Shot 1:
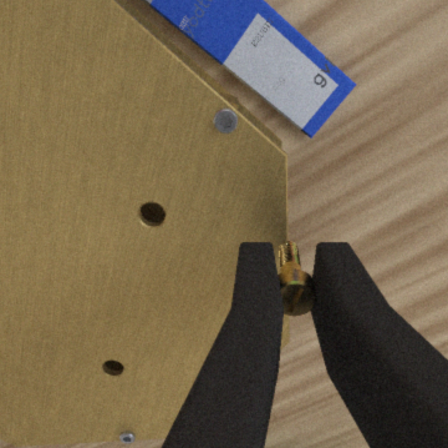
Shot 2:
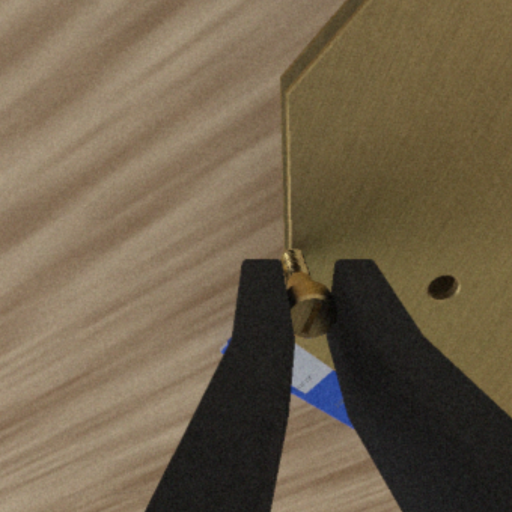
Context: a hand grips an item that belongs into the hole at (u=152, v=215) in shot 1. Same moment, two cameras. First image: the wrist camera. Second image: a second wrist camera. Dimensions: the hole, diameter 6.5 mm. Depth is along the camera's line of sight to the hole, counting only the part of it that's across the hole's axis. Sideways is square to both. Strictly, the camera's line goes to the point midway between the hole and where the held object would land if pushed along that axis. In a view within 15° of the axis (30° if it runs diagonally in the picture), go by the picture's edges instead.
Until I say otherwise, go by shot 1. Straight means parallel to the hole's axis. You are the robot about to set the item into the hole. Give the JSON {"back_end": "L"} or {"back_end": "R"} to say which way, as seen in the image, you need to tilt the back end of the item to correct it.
{"back_end": "R"}
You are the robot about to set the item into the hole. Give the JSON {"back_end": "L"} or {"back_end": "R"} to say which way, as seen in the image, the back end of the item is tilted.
{"back_end": "L"}
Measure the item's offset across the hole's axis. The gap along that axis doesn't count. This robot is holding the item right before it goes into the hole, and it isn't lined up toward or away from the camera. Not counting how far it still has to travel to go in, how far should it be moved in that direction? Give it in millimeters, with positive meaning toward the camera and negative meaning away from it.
+7.6 mm
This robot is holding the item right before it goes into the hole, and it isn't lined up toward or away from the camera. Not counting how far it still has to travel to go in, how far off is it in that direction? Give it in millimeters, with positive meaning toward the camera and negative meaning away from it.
-7.6 mm
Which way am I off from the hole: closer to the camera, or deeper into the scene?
Deeper into the scene.
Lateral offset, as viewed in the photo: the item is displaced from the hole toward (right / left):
Right
